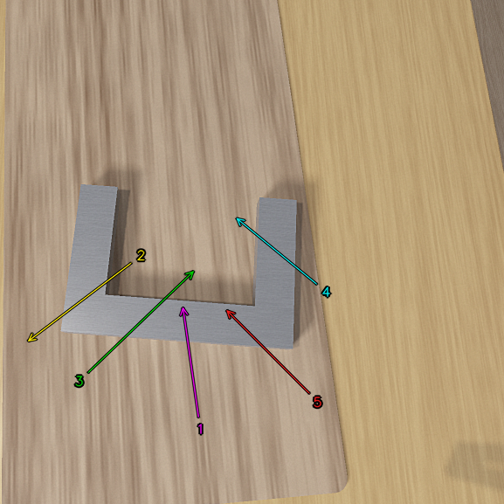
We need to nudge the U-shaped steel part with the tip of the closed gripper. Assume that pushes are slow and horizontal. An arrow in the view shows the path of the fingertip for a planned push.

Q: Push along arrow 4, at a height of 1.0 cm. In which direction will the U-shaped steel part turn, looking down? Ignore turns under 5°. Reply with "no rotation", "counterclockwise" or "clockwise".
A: counterclockwise
